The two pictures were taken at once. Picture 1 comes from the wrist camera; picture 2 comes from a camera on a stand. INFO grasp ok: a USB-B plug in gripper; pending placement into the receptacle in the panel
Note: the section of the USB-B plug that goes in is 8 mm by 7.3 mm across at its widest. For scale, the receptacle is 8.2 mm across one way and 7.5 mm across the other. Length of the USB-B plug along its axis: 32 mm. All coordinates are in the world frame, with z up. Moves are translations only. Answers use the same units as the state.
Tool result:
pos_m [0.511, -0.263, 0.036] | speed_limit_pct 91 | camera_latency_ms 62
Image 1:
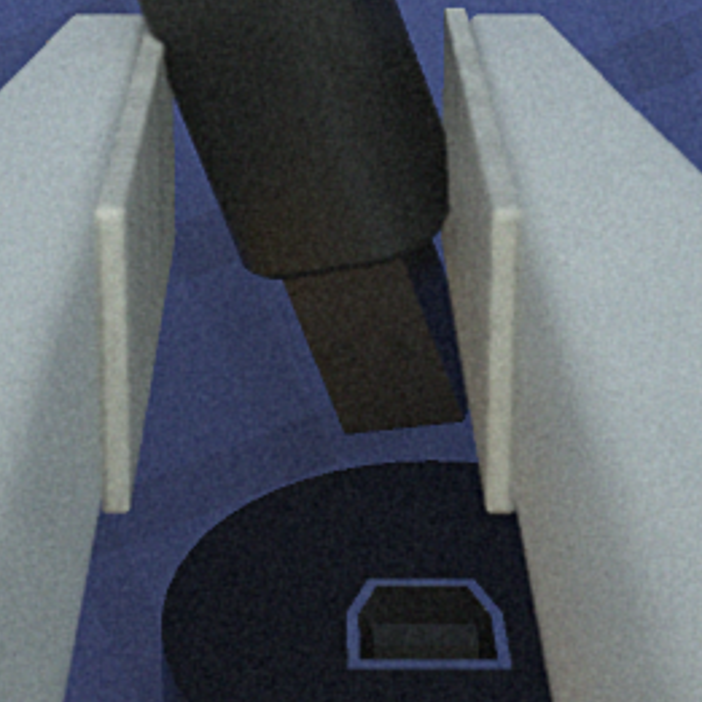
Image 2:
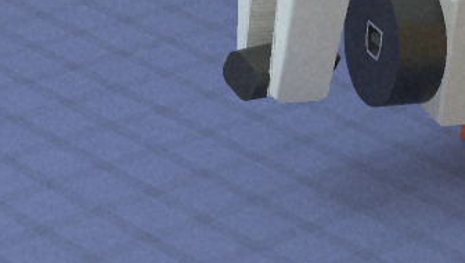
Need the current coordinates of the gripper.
[0.511, -0.263, 0.036]

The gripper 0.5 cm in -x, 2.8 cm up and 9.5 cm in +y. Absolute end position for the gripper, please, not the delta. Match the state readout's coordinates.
[0.506, -0.168, 0.064]
